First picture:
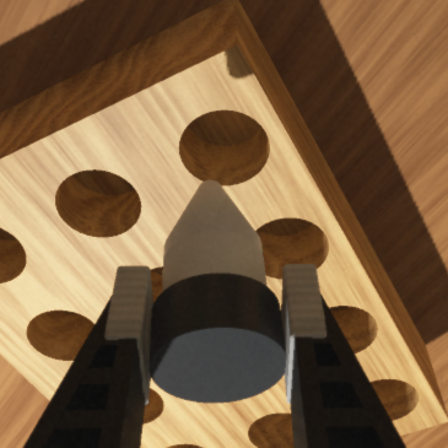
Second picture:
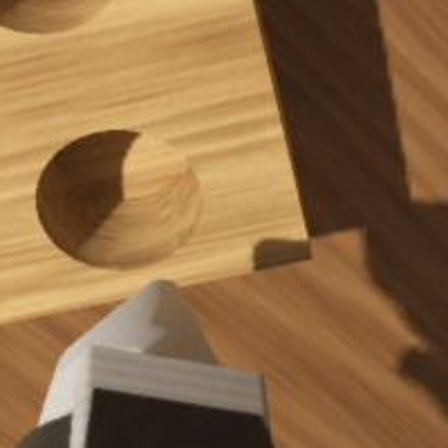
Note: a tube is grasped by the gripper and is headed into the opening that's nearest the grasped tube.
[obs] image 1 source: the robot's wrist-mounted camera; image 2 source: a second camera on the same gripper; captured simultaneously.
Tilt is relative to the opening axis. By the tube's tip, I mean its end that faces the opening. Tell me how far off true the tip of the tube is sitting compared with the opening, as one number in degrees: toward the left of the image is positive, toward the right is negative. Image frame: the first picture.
3°
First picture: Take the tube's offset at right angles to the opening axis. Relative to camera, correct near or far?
Far
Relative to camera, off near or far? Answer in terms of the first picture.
Near
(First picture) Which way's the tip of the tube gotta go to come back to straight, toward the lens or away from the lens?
Away
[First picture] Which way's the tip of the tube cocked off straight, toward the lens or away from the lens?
Toward
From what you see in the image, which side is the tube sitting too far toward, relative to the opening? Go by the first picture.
The left
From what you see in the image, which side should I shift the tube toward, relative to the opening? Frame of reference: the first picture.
The right
